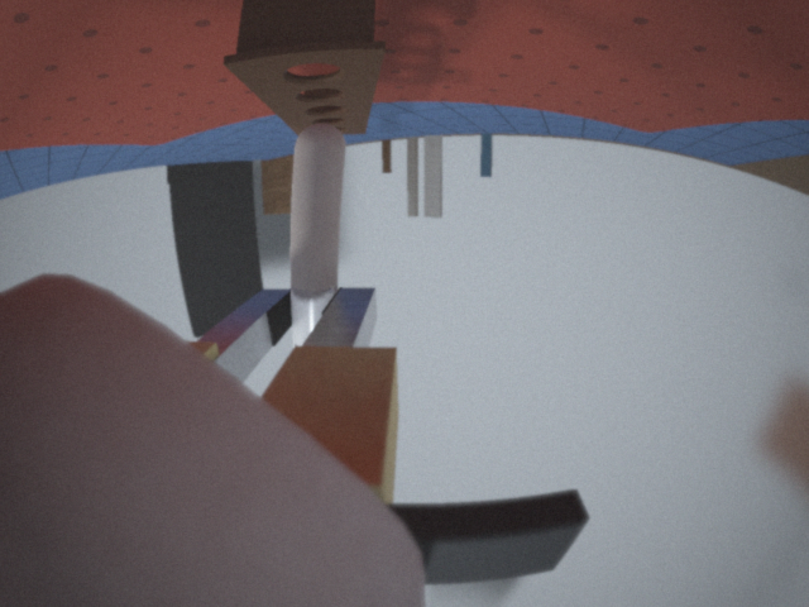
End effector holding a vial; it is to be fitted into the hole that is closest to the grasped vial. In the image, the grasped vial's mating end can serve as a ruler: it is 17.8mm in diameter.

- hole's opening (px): (313,74)
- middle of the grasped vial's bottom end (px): (322,124)
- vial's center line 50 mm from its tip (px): (314,262)
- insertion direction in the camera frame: [0.00, -0.93, -0.36]
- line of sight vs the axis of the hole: 69°
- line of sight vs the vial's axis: 80°
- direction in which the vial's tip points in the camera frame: [0.10, -0.93, -0.36]
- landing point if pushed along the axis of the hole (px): (324,66)
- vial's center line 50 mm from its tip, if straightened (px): (327,262)

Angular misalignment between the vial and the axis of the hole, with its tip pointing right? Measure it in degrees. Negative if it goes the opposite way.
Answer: 5

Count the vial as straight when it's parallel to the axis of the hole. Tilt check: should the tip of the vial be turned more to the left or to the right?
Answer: left

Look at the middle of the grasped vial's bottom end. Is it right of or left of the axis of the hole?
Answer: right

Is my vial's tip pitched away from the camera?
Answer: No.

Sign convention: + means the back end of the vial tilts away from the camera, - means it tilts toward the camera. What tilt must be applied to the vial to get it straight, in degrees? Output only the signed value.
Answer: -2

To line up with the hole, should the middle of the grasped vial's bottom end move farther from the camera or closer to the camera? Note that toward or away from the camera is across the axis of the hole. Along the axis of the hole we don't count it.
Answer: farther

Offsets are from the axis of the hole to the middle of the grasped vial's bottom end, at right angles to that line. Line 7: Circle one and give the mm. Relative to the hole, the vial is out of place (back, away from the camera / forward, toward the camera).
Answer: Forward, toward the camera, 9 mm
